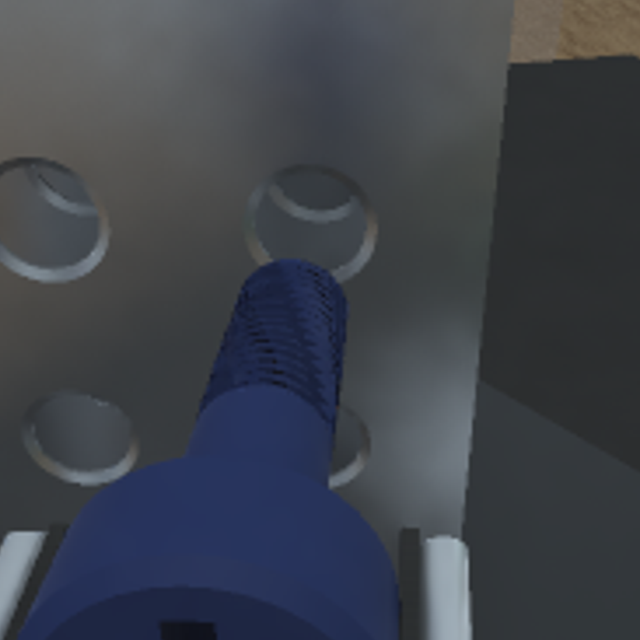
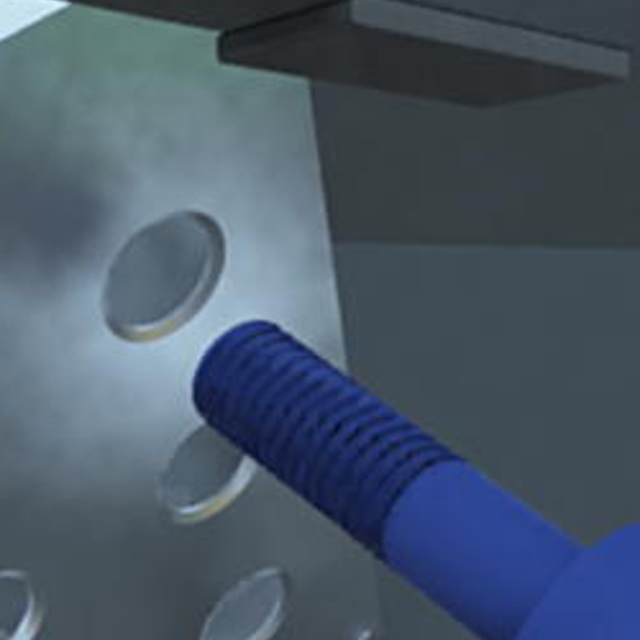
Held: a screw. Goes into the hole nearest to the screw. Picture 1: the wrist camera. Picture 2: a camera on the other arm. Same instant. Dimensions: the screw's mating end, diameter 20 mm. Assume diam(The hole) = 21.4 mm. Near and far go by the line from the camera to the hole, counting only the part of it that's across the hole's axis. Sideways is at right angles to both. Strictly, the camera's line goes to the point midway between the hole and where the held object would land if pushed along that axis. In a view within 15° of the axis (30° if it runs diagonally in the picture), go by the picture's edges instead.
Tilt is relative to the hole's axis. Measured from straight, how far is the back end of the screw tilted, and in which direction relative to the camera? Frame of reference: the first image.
5°, toward the camera
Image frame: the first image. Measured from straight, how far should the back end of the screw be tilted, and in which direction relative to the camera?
5°, away from the camera
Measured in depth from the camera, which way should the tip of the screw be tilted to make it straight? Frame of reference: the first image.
Toward the camera
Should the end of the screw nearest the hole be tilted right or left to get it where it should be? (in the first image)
left
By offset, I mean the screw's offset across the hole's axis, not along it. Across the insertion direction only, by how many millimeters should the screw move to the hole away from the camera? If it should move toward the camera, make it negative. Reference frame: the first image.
-6.3 mm
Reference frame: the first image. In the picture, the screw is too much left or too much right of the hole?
Too much left
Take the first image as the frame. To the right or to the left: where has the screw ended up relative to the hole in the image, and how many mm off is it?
To the left, 1.1 mm
